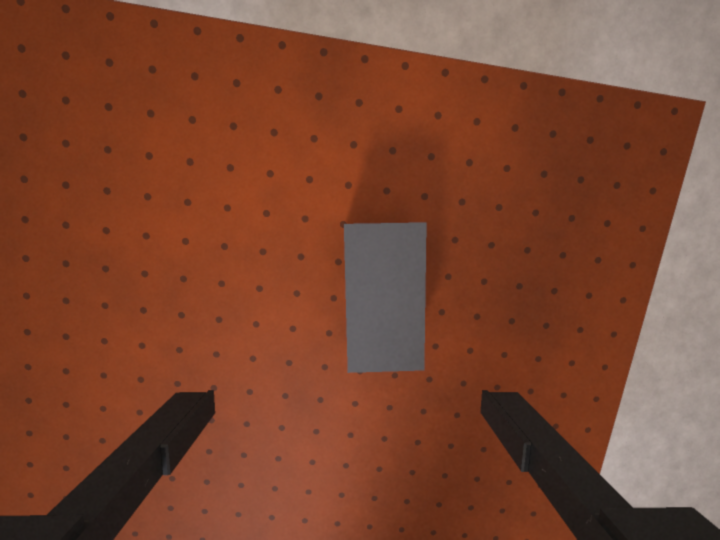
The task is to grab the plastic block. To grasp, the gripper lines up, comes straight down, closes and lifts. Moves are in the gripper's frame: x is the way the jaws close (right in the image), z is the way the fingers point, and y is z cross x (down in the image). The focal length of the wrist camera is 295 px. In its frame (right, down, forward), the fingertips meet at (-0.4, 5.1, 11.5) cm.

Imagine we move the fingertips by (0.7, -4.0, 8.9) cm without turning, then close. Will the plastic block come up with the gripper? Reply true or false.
true

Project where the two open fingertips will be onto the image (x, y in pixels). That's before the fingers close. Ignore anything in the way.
(283, 267) and (438, 268)

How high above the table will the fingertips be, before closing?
1.2 cm
